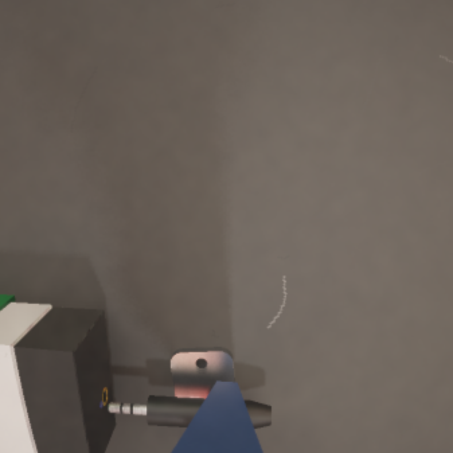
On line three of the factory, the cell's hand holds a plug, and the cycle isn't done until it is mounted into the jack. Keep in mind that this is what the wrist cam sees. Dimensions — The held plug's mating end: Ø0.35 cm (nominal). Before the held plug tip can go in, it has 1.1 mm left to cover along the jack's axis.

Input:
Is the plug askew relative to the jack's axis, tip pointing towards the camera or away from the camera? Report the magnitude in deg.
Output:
0°
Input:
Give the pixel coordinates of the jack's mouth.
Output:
(104, 396)
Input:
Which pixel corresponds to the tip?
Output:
(109, 407)
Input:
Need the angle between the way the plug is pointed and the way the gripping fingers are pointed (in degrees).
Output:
90°
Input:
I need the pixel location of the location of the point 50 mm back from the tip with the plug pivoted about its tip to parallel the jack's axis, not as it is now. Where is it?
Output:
(258, 417)
